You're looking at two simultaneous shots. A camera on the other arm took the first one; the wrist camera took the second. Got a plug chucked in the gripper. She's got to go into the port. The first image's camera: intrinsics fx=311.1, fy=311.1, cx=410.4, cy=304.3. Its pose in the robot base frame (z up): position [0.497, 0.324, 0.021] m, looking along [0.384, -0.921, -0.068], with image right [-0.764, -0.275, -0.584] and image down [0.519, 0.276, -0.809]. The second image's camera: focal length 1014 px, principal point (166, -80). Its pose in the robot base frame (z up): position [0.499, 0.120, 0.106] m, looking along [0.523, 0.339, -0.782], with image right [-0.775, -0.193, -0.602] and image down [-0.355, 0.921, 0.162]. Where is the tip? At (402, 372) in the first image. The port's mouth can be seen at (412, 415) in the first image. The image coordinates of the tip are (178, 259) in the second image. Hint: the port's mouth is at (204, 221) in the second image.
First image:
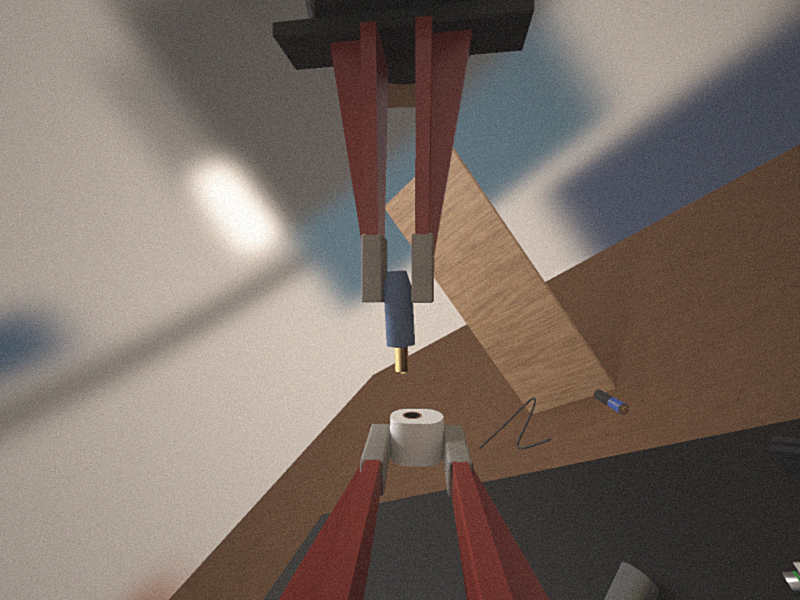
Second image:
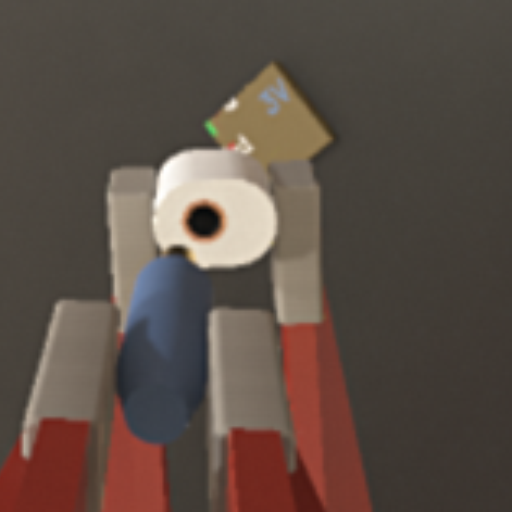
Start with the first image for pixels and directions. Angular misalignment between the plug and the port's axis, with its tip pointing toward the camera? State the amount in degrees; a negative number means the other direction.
-1
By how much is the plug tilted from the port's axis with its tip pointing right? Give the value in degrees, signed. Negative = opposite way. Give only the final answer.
3
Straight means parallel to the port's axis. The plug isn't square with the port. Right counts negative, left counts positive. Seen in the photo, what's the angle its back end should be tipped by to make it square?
-3°
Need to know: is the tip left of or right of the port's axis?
Left
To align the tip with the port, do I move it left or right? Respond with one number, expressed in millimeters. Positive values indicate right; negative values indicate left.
4.0
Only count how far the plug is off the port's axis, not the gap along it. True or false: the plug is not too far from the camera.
False
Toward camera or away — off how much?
1.1 mm away from the camera.
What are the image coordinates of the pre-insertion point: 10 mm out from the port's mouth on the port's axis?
(412, 390)
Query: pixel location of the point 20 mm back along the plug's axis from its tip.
(399, 322)
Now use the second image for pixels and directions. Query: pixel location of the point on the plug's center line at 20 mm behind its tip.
(168, 325)
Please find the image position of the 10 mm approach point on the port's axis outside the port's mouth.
(205, 245)
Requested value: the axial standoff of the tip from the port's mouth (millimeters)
16.7
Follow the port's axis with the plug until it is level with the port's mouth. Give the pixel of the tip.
(179, 217)
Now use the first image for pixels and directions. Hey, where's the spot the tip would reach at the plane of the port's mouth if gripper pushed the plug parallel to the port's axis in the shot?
(402, 414)
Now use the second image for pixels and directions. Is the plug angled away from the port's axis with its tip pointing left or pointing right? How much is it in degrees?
3 degrees right
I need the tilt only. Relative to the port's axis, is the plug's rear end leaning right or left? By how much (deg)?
3 degrees left
